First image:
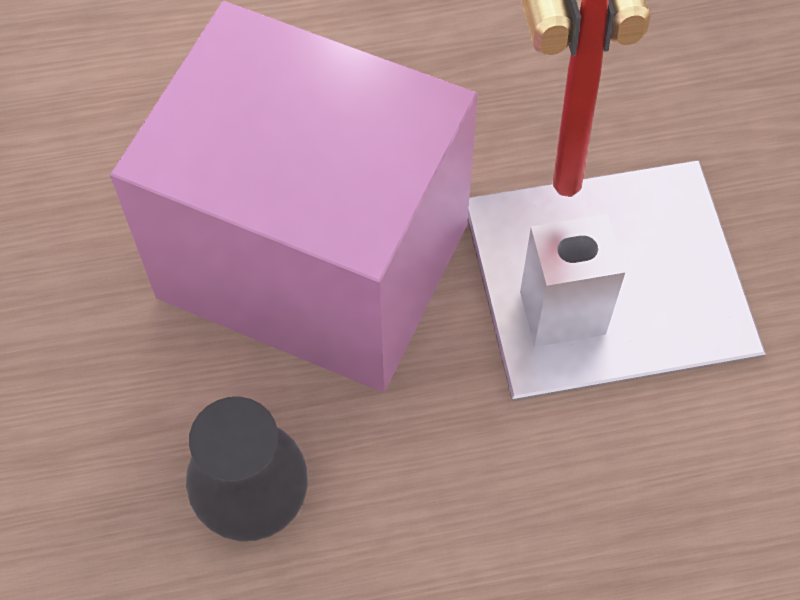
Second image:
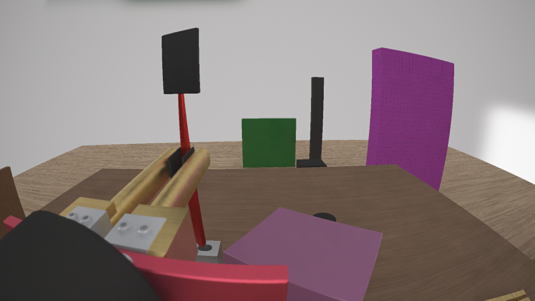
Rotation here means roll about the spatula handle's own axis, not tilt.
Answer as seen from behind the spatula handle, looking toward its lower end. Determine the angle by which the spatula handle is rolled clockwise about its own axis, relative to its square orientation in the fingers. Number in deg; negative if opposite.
+22

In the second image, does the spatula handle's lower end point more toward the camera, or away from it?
away

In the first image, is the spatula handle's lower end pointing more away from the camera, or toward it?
away

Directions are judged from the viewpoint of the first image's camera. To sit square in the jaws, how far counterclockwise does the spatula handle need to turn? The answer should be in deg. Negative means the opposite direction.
+22

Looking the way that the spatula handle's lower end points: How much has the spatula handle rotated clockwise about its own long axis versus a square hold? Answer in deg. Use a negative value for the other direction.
+22
